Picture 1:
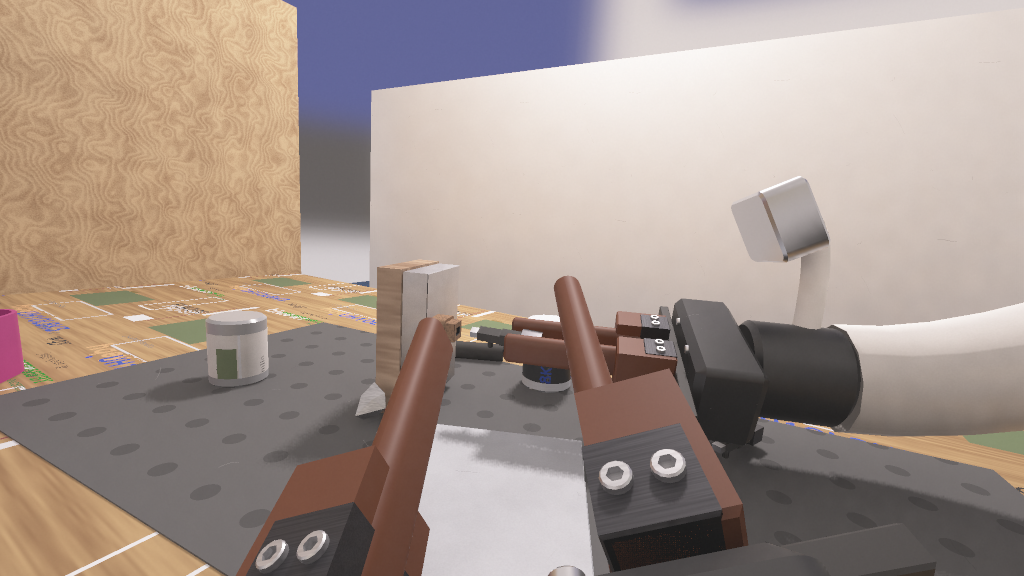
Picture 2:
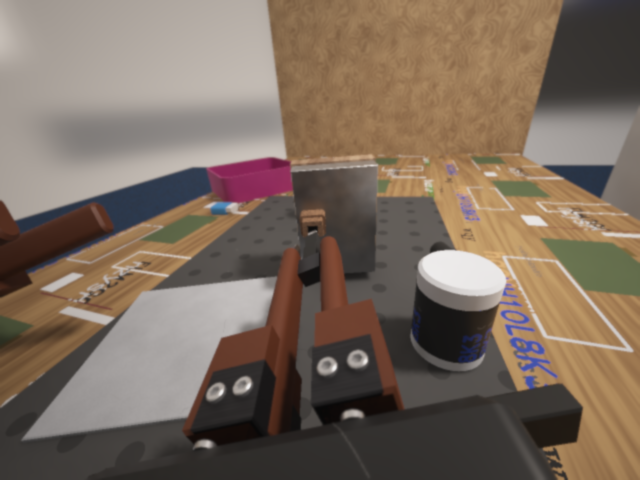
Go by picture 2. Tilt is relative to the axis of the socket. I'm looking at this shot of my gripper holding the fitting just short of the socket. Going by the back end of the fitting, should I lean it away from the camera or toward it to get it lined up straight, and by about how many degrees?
Toward the camera, 3°
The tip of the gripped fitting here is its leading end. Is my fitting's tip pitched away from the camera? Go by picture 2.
No.
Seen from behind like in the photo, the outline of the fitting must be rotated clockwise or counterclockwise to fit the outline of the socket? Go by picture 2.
clockwise
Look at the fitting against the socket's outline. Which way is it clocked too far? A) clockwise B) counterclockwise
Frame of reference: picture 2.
B
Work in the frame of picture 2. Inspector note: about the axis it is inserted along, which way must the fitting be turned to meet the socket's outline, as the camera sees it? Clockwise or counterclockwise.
clockwise
